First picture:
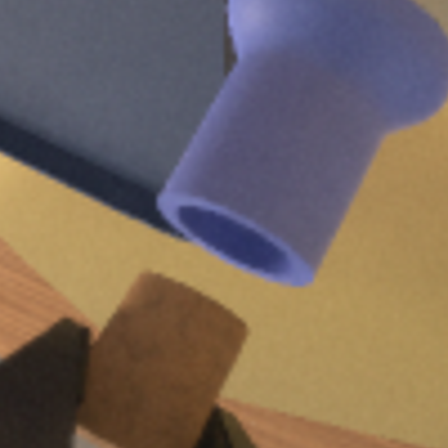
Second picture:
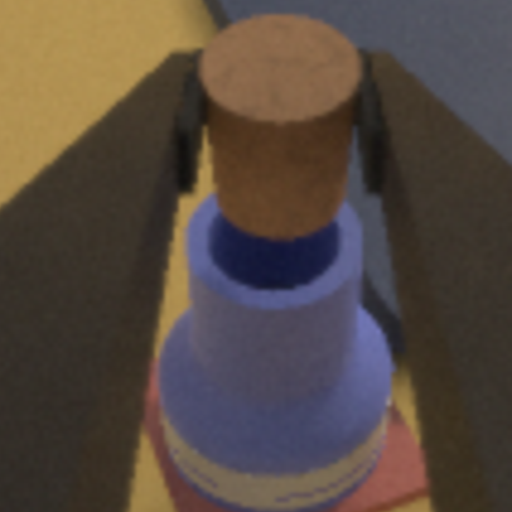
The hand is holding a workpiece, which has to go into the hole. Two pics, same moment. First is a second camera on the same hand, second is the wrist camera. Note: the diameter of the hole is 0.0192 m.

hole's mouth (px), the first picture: (234,241)
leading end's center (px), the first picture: (193,303)
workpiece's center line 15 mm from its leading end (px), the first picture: (142,395)
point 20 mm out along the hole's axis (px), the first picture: (168,361)
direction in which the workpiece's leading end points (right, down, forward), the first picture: [0.49, -0.77, 0.40]
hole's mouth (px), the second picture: (274,238)
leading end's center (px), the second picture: (280,190)
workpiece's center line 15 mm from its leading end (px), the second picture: (280,114)
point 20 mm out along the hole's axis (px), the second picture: (273,145)
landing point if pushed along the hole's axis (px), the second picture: (280,239)
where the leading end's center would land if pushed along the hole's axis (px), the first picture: (230,238)

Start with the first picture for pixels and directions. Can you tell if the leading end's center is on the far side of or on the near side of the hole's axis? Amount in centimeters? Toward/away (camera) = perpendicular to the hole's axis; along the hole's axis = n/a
0.0 cm
